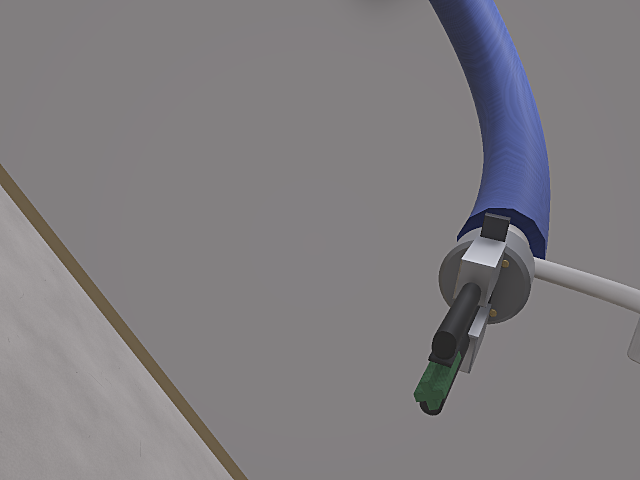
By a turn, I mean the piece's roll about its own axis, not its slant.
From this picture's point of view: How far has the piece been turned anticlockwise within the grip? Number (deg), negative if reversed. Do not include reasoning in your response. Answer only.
30

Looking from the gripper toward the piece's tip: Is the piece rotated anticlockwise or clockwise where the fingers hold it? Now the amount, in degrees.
30° clockwise

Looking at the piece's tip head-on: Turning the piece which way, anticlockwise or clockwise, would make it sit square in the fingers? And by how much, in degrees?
30° clockwise
